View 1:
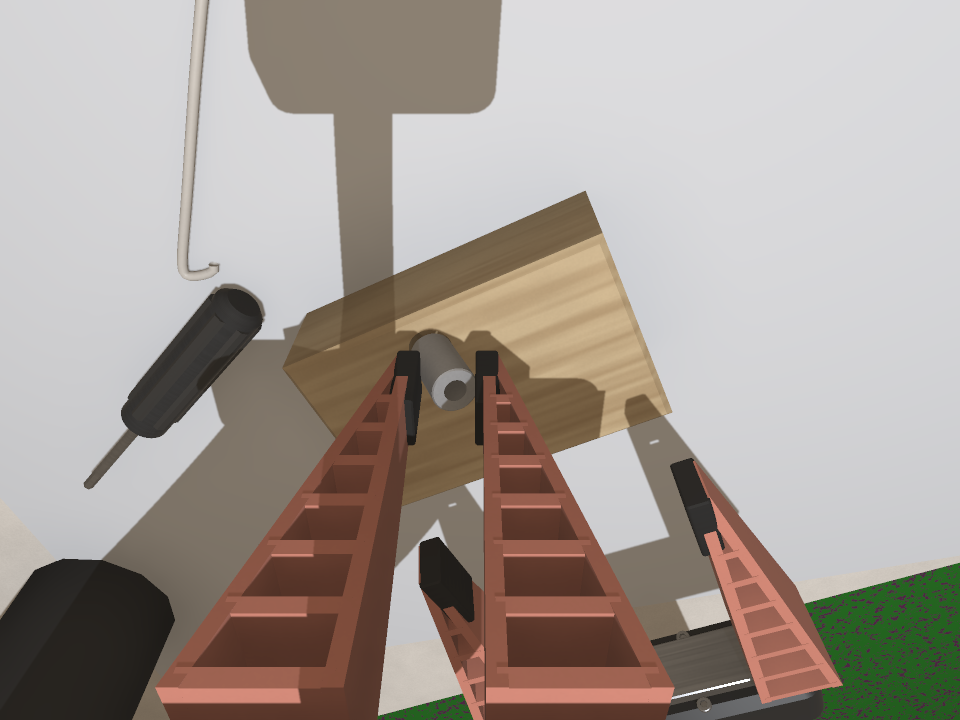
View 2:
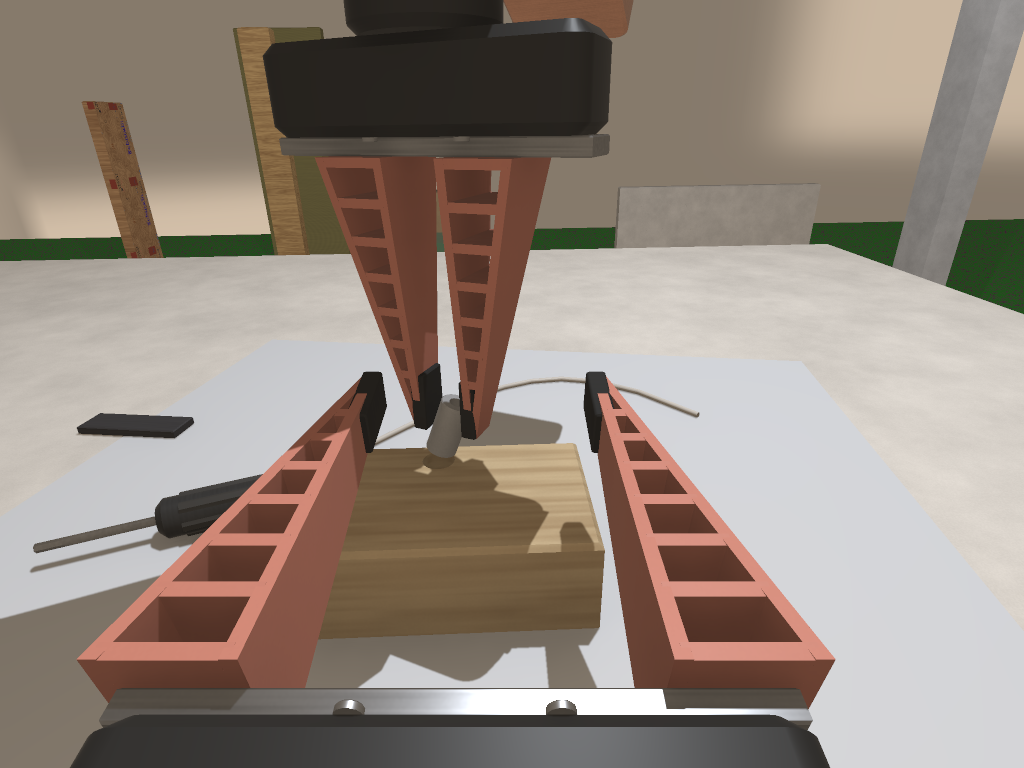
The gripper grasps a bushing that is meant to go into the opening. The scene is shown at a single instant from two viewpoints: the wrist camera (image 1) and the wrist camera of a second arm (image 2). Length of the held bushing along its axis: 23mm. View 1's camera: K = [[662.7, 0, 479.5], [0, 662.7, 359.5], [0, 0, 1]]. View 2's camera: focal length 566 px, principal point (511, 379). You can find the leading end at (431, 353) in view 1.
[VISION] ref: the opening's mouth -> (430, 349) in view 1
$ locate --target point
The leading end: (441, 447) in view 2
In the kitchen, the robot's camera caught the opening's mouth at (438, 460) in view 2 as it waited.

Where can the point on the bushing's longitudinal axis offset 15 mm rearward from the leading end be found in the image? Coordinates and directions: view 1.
(446, 376)

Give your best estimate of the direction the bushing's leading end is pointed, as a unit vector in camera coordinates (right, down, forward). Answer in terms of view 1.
[-0.33, -0.44, 0.83]

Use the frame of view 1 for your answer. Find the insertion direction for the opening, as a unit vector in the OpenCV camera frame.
[0.00, -0.54, 0.84]

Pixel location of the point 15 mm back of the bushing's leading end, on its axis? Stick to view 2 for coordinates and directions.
(451, 419)

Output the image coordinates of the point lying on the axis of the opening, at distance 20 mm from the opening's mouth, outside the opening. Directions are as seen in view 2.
(435, 419)

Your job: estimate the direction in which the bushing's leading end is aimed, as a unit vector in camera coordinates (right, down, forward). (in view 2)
[-0.33, 0.84, 0.44]

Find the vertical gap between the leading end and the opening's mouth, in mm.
5.3 mm

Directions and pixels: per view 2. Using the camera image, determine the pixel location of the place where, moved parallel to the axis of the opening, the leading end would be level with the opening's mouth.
(442, 458)

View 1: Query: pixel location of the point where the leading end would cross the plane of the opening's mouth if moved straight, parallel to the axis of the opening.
(432, 344)

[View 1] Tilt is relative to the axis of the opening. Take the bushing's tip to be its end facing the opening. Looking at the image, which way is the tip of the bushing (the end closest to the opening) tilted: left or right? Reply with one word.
left

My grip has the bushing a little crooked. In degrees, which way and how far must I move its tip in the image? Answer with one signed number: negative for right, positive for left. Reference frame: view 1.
-19°

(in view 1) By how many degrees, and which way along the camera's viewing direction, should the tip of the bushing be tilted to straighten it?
8° toward the camera

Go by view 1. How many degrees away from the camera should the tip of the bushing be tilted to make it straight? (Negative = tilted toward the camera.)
-8°

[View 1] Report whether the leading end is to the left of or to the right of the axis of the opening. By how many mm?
right, 0.4 mm

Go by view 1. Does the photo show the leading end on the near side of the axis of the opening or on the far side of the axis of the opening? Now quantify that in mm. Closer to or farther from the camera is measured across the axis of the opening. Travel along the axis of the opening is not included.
near side, 1.9 mm
